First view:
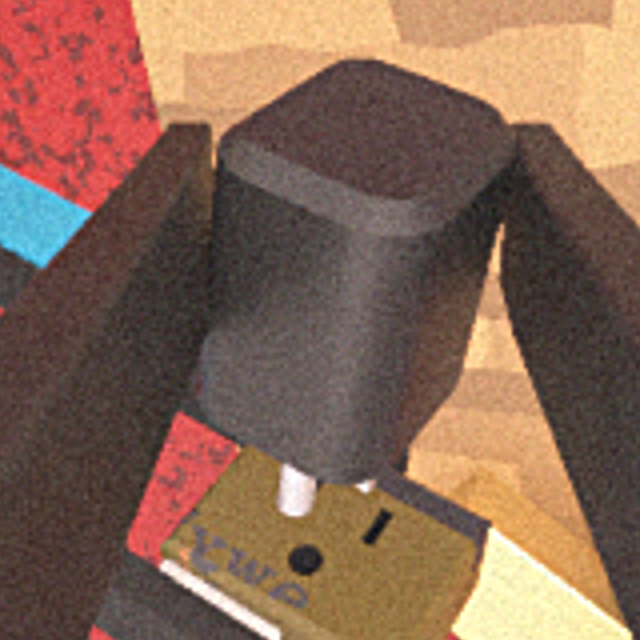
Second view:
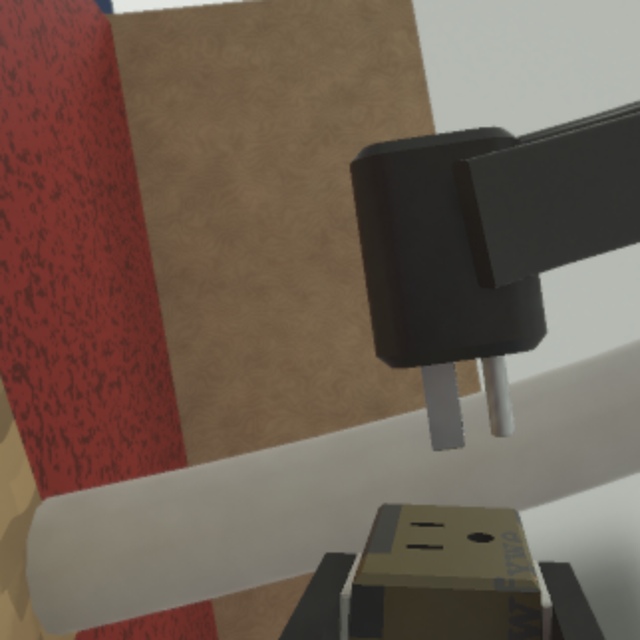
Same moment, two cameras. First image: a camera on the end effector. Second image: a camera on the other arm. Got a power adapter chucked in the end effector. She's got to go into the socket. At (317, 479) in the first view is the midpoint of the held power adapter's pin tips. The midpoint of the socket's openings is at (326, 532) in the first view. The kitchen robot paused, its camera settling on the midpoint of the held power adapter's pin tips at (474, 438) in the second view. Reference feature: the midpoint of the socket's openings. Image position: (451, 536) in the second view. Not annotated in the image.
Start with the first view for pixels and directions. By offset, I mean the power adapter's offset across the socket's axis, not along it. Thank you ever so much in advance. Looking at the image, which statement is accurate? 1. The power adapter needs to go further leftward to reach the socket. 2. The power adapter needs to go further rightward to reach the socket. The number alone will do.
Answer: 2
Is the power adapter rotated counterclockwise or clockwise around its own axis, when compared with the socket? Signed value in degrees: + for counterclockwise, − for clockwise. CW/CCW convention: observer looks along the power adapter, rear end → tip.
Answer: 0
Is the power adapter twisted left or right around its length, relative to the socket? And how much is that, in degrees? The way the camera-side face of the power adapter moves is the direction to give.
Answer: 0 degrees
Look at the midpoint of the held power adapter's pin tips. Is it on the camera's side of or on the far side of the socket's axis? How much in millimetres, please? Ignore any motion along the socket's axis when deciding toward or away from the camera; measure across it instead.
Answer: 3.7 mm to the camera's side
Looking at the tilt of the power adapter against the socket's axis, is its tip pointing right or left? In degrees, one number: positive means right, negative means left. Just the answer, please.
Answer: -5
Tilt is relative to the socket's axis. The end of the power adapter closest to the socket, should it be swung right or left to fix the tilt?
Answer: It should be swung right.
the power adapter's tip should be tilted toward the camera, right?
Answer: no
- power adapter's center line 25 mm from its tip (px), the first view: (339, 348)
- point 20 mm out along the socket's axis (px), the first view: (329, 457)
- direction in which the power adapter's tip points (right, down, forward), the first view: [-0.14, 0.81, 0.57]
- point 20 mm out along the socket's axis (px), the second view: (454, 437)
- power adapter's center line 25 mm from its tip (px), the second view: (457, 315)
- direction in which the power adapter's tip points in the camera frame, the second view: [0.14, 0.99, 0.00]
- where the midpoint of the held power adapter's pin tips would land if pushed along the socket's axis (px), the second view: (471, 536)
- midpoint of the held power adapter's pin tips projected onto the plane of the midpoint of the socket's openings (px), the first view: (314, 552)
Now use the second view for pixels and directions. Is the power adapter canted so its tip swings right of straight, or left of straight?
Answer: Right
